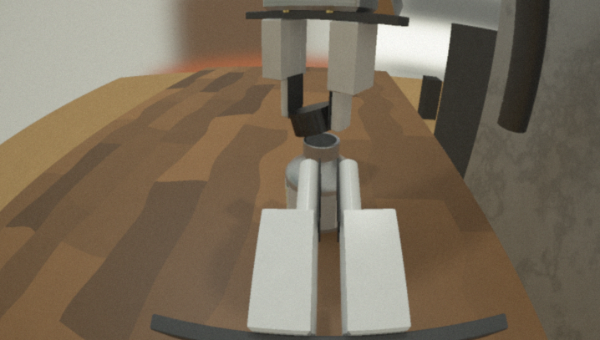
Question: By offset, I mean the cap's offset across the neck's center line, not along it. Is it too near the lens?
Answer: No
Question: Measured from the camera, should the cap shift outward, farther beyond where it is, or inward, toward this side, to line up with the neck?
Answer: Inward
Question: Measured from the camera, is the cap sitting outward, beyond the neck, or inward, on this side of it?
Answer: Outward
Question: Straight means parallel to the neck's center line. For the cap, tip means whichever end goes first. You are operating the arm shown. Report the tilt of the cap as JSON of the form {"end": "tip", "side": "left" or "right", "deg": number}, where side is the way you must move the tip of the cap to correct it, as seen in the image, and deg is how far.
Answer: {"end": "tip", "side": "left", "deg": 16.6}
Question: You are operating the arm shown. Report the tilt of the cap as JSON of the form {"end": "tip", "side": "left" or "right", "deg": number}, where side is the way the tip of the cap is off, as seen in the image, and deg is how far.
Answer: {"end": "tip", "side": "right", "deg": 16.6}
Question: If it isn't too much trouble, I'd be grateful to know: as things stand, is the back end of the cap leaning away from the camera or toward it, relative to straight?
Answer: Away
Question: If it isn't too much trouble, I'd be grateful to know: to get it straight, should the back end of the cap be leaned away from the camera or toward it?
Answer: Toward
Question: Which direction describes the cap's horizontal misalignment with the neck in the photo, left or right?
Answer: Left
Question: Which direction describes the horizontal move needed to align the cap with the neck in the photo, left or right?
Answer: Right
